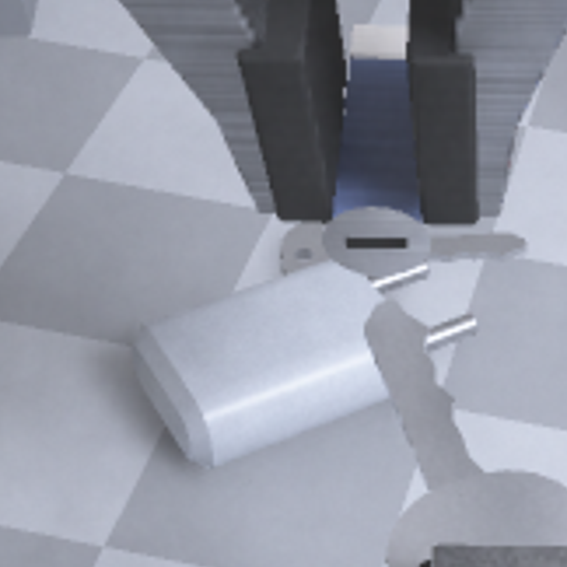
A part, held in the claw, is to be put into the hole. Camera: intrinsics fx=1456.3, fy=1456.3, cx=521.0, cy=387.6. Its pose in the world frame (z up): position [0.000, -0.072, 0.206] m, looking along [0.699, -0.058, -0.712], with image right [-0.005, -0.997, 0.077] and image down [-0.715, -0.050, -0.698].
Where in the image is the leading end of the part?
(385, 306)

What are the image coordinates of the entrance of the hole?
(376, 242)

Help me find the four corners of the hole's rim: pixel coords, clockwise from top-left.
(344, 236), (407, 237), (408, 248), (346, 247)

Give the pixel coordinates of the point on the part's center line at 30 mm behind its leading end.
(467, 494)

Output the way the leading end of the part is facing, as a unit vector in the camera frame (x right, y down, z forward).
[-0.36, -0.75, 0.56]

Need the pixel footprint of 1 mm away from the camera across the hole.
5.0

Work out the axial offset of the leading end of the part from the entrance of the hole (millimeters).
6.4 mm

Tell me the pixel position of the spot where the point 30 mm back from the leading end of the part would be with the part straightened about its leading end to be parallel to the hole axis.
(369, 517)

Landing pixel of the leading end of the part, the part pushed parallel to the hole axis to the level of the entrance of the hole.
(388, 266)

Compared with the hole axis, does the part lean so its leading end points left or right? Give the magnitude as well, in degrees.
left, 21 degrees

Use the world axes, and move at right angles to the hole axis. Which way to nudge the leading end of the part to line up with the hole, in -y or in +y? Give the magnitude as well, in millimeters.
+y, 1.5 mm

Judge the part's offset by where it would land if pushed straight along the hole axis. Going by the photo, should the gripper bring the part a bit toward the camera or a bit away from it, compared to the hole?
A bit toward the camera, 4.5 mm.

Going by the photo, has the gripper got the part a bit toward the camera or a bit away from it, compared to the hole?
A bit away from the camera, 4.5 mm.

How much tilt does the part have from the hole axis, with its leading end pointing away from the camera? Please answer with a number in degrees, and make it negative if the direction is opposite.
6

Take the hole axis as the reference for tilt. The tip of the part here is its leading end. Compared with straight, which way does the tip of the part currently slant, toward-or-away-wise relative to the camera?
Away from the camera

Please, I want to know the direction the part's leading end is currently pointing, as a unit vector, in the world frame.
[0.93, 0.37, 0.09]

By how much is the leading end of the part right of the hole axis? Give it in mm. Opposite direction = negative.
1.7

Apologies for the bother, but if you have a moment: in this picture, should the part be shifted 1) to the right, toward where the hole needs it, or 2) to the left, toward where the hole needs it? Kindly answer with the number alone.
2

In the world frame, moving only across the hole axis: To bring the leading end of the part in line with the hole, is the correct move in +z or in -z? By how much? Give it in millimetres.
+z, 4.5 mm

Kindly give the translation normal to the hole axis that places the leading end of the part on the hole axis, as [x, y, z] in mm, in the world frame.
[-0.9, 1.5, 4.5]
